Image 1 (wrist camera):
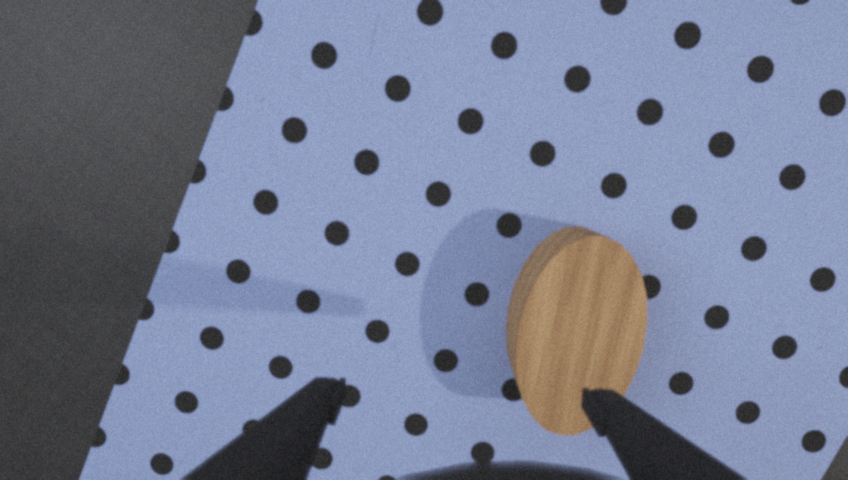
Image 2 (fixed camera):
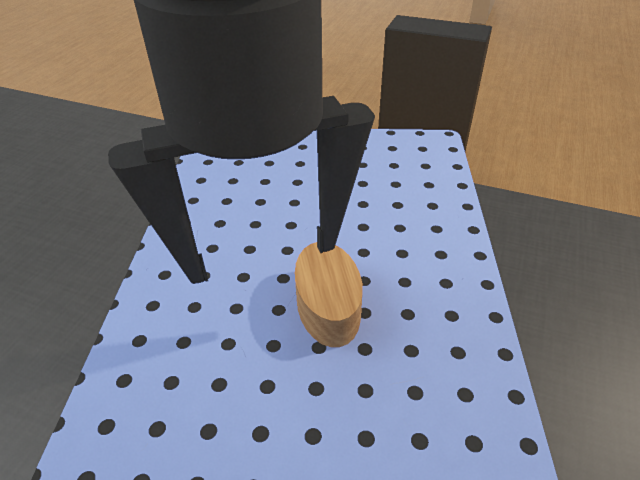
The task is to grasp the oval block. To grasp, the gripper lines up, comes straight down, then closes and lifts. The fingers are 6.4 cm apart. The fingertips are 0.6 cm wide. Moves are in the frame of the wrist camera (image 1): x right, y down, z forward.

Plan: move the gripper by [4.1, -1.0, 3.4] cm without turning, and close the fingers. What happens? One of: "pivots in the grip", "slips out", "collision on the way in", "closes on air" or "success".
success
